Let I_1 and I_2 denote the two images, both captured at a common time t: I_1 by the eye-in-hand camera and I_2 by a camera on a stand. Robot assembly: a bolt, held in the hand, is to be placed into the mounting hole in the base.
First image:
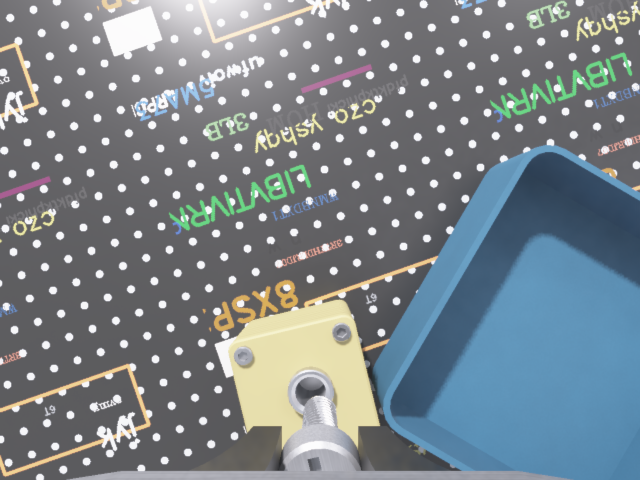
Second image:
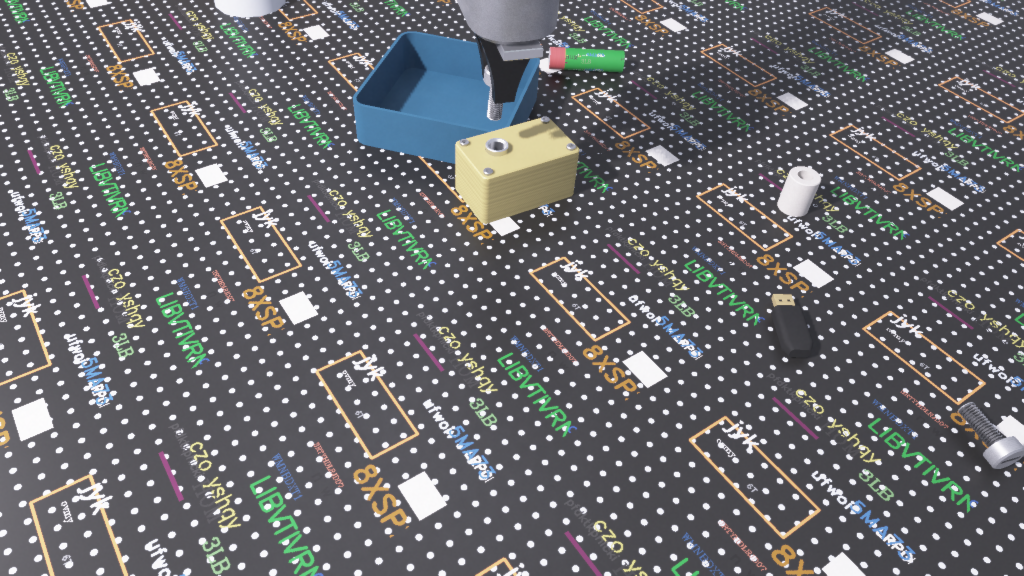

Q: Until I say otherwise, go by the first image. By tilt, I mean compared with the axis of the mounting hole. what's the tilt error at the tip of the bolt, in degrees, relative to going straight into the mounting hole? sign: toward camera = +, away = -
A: +4°
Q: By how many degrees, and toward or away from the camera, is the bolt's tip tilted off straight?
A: 4 degrees, toward the camera.
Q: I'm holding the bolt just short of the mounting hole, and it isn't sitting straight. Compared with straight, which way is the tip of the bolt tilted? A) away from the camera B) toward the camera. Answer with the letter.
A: B
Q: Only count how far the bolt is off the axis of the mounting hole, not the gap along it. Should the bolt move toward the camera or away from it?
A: away
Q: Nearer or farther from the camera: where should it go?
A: farther
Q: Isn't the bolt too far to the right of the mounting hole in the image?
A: Yes
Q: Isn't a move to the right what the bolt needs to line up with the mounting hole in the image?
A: No
